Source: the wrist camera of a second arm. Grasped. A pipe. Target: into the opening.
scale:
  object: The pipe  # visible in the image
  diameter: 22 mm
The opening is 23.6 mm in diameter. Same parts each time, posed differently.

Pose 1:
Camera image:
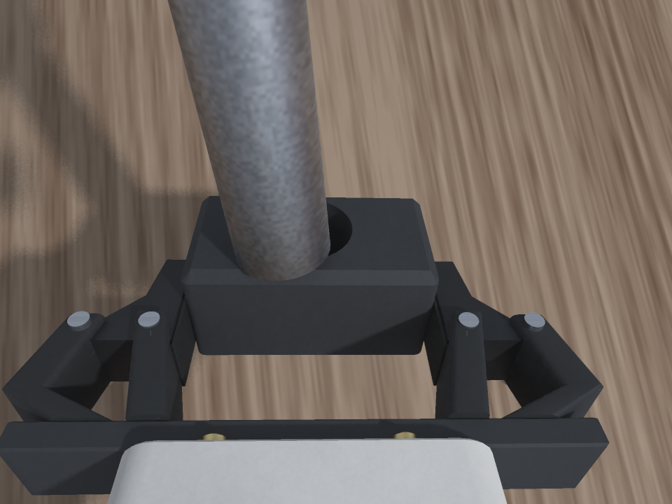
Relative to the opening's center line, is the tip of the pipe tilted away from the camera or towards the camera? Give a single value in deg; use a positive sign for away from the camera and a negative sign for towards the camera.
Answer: -2
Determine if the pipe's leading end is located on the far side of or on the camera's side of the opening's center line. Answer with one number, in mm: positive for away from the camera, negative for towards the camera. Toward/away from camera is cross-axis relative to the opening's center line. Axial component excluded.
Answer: -9.2
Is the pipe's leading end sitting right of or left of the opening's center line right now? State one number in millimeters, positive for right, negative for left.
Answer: -5.3

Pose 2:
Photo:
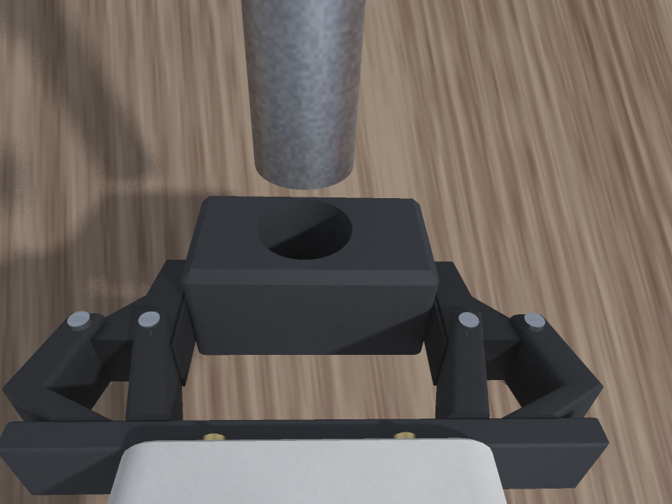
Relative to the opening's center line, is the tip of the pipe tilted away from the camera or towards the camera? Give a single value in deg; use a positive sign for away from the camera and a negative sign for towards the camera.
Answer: 0
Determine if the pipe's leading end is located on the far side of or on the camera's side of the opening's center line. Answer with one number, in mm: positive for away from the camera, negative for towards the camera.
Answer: 0.0
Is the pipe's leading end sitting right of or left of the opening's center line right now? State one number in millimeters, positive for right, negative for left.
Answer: 0.0

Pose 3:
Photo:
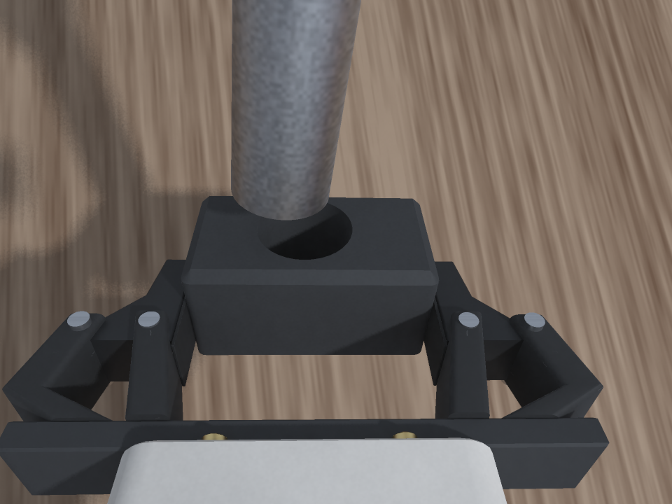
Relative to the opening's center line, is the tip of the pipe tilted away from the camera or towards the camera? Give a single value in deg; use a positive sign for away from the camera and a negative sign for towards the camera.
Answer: 0
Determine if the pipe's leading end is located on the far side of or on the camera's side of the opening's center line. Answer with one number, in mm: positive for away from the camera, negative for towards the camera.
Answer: -2.5
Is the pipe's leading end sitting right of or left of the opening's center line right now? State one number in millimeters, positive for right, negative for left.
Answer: -5.5

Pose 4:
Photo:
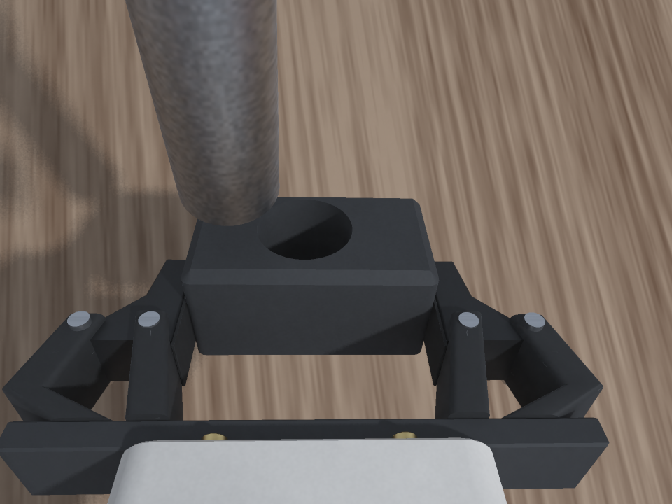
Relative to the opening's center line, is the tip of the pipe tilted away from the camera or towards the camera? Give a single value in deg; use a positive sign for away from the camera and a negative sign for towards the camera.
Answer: +14
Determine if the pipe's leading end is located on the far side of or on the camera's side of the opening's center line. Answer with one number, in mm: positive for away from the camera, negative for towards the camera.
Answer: -1.9
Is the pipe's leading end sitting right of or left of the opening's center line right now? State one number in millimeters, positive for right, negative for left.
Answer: -16.8

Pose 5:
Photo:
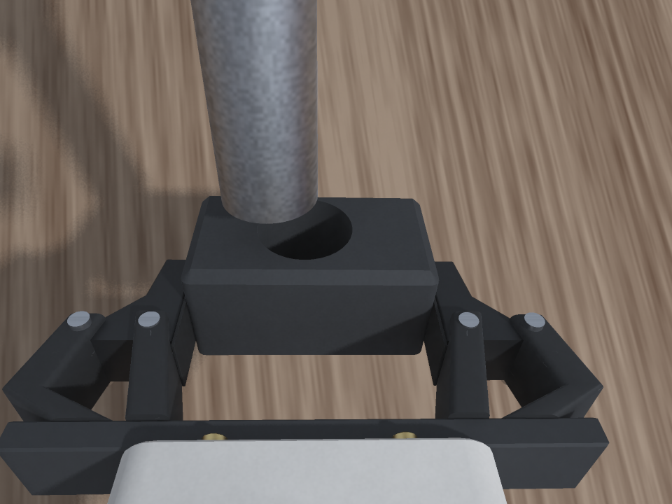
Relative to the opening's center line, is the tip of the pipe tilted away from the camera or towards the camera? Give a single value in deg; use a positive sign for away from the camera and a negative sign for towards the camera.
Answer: -2
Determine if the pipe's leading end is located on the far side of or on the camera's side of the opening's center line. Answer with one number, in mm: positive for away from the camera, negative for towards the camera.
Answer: -1.2
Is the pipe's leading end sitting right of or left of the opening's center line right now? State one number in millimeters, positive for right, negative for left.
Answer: -8.0
